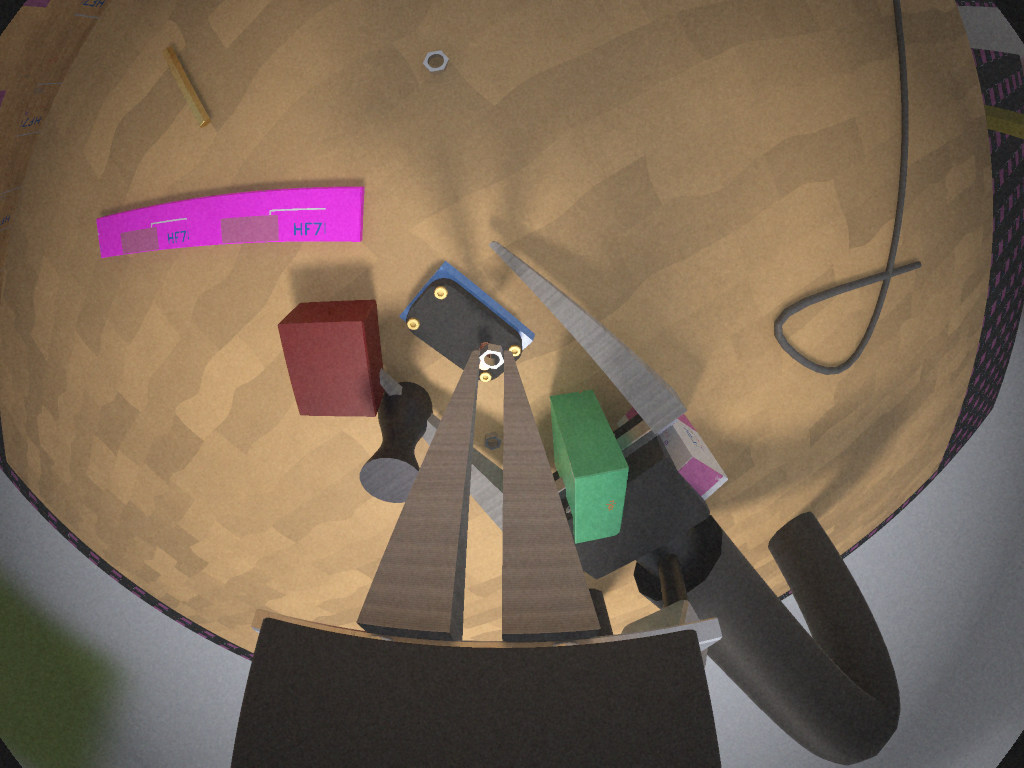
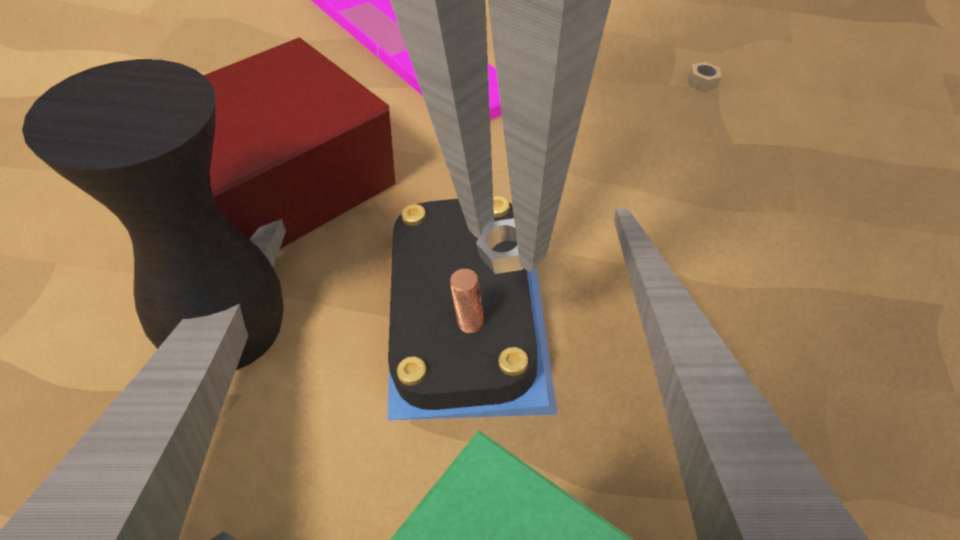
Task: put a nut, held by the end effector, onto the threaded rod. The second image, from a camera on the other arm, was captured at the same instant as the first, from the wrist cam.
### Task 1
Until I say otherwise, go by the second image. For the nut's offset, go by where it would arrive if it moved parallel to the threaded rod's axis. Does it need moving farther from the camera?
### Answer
No.
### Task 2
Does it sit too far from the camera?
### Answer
Yes.
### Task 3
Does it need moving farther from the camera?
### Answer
No.
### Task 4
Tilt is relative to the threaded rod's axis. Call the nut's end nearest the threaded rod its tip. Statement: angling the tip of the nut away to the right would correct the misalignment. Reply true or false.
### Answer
false
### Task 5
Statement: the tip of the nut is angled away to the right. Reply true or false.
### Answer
true
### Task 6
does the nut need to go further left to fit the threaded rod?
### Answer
yes
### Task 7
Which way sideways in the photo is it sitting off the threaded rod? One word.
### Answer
right
